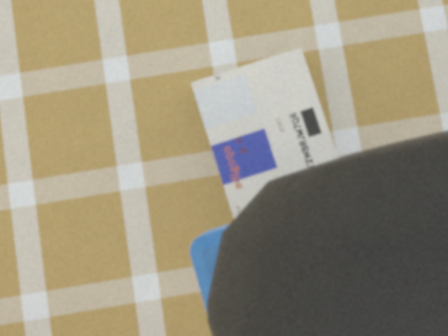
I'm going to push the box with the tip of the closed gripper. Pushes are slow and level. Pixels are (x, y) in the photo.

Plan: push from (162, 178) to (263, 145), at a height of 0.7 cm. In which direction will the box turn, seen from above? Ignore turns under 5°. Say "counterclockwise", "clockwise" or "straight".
straight
